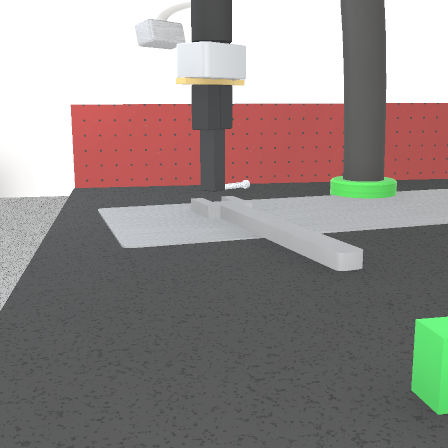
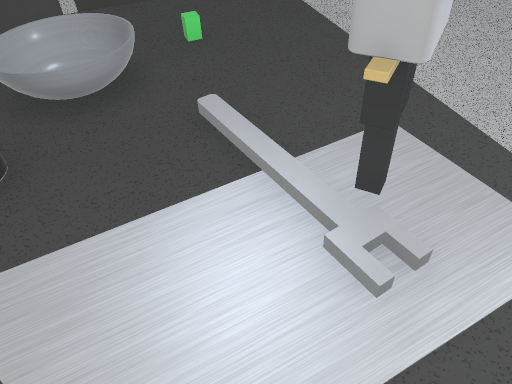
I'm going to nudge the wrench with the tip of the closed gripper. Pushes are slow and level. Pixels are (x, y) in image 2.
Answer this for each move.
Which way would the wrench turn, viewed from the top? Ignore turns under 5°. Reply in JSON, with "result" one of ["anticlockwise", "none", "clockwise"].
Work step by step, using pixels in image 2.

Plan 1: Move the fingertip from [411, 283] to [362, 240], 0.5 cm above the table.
Center of mass: [290, 174]
Looking along the push, its line passes 0.2 cm left of the center of mass.
That leaves almost no lever to turn it.
Answer: {"result": "none"}
